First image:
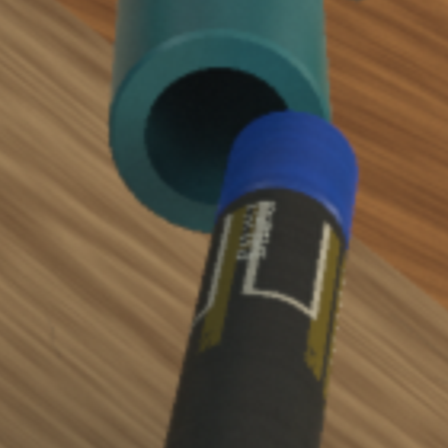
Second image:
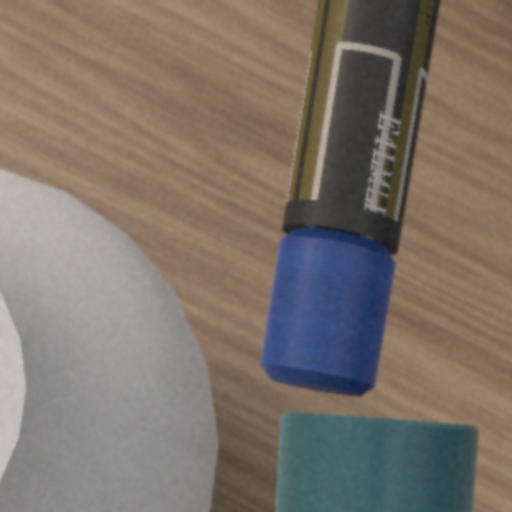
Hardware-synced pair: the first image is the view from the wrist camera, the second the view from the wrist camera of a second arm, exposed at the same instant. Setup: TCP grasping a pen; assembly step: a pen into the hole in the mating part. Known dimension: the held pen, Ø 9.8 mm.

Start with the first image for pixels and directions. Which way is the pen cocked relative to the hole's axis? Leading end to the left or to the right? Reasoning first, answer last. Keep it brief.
Leading end at (294, 164)
30 mm back along its center line: (253, 388)
If it were straight, that would be at (303, 390)
The difference has a component of 50.6 px to the left
At about 15.25 px/mm, that's 50.6 / 15.25 = 3.3 mm
Its back end leans asin(3.3 / 30) = 6° that way, so its leading end points to the right
Final answer: Right

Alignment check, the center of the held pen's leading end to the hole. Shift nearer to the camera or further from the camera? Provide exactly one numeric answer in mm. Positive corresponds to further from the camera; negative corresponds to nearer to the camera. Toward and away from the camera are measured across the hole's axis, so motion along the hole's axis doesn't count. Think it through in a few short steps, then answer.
The first image: leading end at (294, 164), hole at (220, 137)
The second image: leading end at (315, 388), hole at (380, 418)
Let g be the gap along the axis, d the offset away from the first image's camera, and s the offset to the right in the first image
s ≈ 5.5 mm
In the first image it looks 1.9 mm out along the axis: 0.47 g + 0.88 d - 0.03 s = 1.9
In the second image it looks 2.2 mm out along the axis: 1.0 g - 0.01 d = 2.2
Solving: g = 2.2 mm, d = 1.2 mm
Final answer: -1.2
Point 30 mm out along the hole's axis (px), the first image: (219, 358)
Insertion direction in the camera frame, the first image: [-0.03, -0.69, 0.73]
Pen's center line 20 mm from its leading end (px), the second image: (355, 145)
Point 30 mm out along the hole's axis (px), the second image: (405, 47)
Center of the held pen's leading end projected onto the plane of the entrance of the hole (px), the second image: (314, 413)
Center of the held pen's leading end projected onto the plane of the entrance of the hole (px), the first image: (293, 150)
